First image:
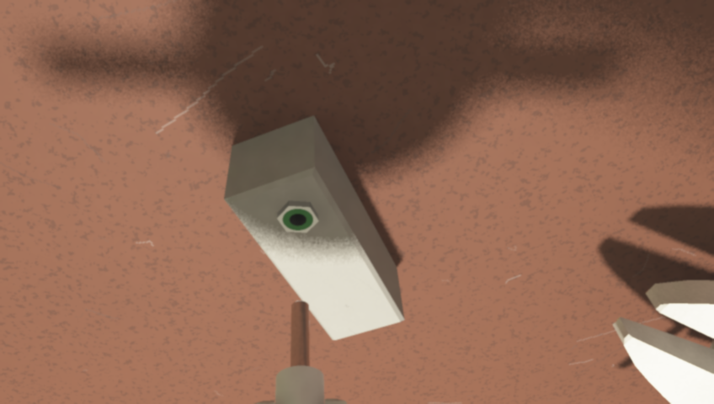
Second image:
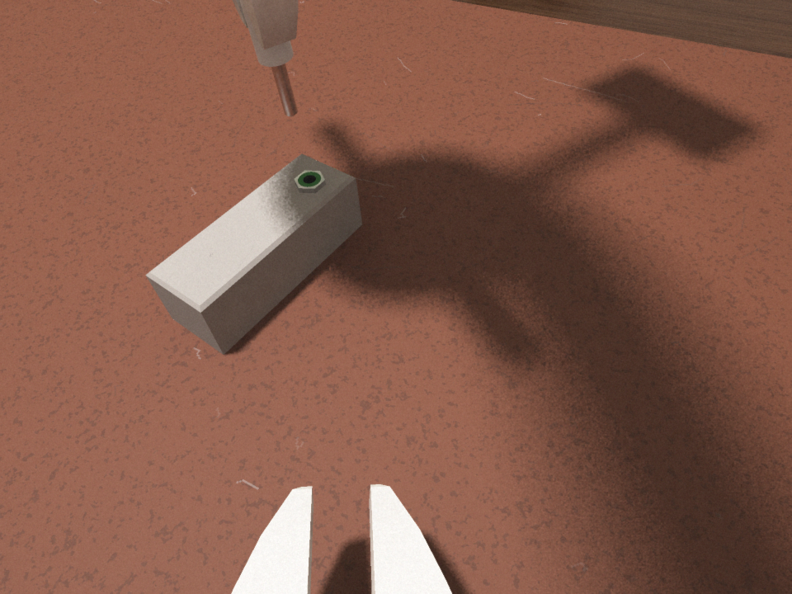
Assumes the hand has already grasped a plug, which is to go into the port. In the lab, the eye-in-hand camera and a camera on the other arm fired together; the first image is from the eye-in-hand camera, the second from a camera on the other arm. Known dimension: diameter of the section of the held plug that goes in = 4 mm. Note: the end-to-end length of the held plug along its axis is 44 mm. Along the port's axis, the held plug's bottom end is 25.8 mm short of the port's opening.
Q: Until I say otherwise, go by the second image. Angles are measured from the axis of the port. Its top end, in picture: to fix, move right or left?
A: right
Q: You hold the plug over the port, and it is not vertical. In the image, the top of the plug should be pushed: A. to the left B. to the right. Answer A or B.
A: B
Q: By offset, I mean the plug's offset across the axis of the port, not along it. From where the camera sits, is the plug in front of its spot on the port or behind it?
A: in front
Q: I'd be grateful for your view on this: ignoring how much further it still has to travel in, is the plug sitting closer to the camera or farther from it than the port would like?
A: closer
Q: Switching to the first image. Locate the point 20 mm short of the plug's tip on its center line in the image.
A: (299, 386)
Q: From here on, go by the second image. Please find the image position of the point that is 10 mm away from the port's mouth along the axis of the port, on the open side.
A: (304, 154)
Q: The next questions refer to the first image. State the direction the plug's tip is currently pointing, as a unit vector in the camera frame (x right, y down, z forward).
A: [-0.07, -0.71, 0.70]
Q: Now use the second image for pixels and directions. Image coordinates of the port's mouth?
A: (309, 179)
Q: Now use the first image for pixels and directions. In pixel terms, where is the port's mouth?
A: (297, 219)
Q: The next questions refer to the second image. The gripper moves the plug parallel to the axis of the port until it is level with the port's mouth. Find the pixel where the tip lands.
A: (307, 181)
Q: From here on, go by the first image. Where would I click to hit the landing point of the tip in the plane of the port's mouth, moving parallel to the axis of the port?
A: (300, 223)
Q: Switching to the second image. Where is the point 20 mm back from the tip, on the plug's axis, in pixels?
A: (273, 49)
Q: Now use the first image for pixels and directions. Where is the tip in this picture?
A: (300, 303)
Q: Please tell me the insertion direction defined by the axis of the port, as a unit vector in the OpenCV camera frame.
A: [-0.06, -0.68, 0.73]
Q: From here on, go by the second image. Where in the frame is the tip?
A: (291, 113)
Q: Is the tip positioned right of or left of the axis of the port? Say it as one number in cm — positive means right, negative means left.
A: -0.1
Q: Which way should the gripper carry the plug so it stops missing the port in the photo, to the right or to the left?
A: It should carry it to the right.
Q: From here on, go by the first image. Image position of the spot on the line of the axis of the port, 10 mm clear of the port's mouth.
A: (297, 248)
